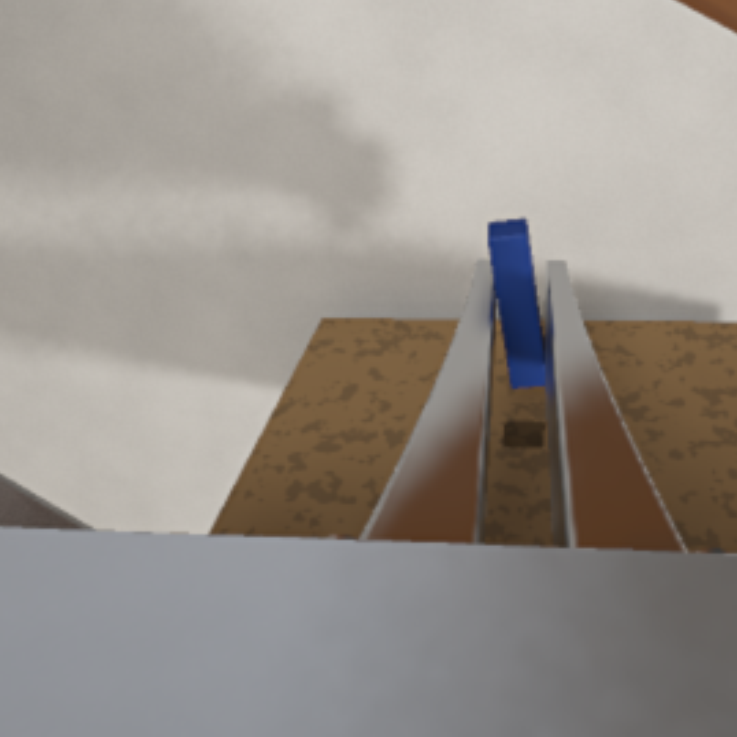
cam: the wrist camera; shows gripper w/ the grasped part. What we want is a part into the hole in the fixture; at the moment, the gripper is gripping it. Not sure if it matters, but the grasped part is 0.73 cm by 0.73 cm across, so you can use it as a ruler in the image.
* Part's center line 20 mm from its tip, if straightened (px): (526, 289)
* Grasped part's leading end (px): (529, 377)
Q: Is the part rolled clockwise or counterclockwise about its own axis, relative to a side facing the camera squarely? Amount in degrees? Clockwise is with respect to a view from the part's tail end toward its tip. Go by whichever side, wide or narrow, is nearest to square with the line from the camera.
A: Unclear from this view: somewhere between 21° clockwise and 7° counterclockwise. I'd look again from closer, or from another side.
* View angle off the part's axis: 53°
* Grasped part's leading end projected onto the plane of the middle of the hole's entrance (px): (531, 429)
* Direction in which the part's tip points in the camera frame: [0.14, 0.89, 0.43]
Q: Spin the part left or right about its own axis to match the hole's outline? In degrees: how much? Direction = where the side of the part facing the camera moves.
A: Hard to tell from this view: somewhere between 18° left and 10° right. A closer look or another angle would help.
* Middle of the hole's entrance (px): (523, 432)
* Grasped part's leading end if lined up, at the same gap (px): (522, 380)
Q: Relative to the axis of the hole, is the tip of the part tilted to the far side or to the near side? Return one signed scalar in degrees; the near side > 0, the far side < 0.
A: -2
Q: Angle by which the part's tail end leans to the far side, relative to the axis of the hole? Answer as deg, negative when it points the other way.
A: -2
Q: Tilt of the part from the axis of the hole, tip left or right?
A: Right
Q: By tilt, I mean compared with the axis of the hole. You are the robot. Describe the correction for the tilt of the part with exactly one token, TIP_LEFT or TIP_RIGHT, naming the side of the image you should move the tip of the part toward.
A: TIP_LEFT
